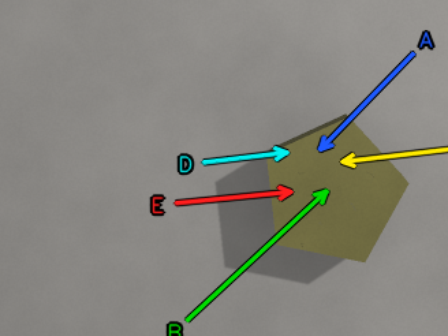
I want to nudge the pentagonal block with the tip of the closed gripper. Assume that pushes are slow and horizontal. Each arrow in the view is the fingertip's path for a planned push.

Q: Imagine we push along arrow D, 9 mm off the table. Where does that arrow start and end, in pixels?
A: From (204, 162) to (286, 152)

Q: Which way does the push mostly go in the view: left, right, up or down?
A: right

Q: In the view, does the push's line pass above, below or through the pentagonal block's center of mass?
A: Above it

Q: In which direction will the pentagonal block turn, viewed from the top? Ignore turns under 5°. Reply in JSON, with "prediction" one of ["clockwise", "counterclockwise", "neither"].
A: {"prediction": "clockwise"}
